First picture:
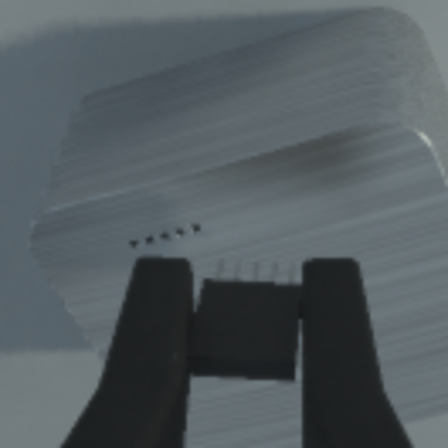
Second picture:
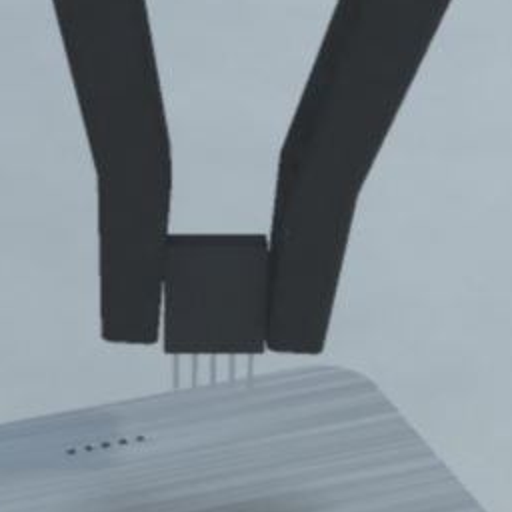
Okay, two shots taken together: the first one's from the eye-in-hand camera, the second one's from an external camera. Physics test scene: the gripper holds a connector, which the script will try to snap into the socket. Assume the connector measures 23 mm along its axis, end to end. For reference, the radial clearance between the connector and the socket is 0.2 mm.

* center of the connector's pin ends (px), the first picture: (257, 263)
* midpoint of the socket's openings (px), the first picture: (164, 236)
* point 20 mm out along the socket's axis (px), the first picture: (145, 328)
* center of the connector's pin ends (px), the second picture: (212, 387)
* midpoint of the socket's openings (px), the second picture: (106, 444)
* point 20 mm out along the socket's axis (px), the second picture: (109, 320)
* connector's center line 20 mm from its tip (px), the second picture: (215, 257)
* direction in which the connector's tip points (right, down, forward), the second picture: [0.00, 0.87, 0.49]
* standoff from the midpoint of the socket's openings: 8 mm
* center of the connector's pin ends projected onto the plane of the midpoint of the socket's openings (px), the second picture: (210, 436)
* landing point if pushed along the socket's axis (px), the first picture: (261, 227)
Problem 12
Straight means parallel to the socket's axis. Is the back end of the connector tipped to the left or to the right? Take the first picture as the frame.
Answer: left
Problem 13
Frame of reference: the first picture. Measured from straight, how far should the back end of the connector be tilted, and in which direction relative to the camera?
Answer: 3°, away from the camera
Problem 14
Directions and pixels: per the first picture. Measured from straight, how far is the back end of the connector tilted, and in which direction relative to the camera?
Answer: 3°, toward the camera
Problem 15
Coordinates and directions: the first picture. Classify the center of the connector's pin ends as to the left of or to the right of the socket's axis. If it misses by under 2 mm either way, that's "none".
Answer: right
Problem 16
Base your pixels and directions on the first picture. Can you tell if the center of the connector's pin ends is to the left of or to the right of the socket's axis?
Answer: right
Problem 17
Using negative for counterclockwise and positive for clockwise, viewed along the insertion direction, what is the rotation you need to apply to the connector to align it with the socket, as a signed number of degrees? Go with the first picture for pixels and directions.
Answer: -21°
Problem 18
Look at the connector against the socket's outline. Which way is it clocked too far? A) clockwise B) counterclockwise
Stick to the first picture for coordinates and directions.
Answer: A
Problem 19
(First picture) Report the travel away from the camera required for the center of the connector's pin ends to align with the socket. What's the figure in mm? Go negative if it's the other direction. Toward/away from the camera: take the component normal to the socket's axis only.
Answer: 5
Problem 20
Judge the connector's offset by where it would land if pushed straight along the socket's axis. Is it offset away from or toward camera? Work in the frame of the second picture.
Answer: Away
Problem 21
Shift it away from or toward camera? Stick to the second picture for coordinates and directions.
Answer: Toward
